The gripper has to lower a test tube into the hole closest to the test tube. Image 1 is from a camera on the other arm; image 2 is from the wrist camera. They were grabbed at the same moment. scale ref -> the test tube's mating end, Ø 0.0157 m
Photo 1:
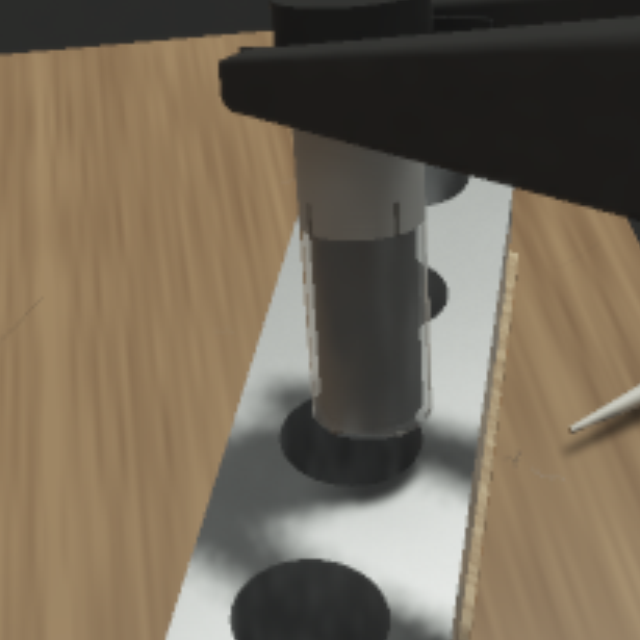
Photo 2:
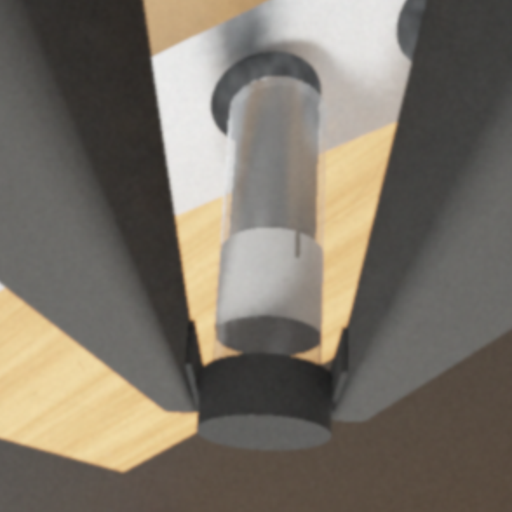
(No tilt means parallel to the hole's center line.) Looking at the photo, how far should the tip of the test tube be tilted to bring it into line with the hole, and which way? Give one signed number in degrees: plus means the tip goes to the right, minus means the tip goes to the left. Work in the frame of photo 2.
-14°
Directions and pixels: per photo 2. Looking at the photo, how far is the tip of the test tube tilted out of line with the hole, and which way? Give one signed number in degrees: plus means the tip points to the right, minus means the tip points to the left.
14°
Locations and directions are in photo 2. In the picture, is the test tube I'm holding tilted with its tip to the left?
No
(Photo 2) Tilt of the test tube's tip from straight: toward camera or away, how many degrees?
Toward, 8°
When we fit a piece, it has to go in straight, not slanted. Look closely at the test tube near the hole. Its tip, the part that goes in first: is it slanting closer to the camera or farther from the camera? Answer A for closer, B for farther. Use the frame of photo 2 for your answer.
A
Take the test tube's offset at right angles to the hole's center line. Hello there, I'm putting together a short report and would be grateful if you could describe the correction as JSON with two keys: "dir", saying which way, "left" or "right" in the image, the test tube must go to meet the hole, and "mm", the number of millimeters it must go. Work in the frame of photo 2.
{"dir": "left", "mm": 1.8}
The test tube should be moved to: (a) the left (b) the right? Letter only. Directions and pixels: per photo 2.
a
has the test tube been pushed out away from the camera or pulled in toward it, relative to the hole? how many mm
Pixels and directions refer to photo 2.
pulled in toward the camera, 3.5 mm
